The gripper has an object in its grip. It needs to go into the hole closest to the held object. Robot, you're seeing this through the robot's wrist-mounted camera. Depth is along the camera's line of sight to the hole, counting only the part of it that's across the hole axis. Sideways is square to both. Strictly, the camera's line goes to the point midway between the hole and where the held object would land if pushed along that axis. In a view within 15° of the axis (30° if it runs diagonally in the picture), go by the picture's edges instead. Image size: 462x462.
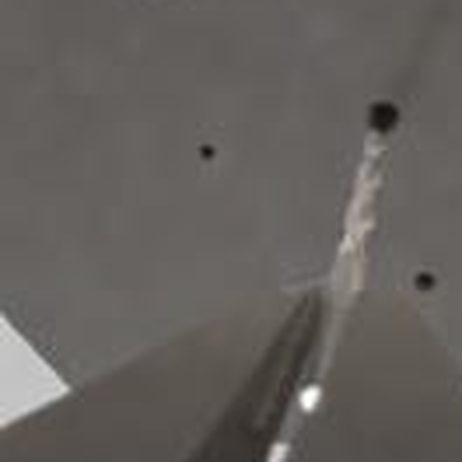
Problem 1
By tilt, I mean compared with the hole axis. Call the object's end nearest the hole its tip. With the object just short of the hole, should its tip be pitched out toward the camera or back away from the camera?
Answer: Back away from the camera

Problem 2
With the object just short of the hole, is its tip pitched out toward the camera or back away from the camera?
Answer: Out toward the camera

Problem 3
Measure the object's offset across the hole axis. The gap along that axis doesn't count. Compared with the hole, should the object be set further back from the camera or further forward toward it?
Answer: Further forward

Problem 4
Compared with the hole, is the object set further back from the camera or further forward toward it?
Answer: Further back

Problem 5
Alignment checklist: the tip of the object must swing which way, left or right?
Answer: right

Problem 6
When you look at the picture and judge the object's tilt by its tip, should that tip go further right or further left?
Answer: The tip should go further right.

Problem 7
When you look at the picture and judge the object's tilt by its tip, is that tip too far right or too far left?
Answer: The tip is too far left.
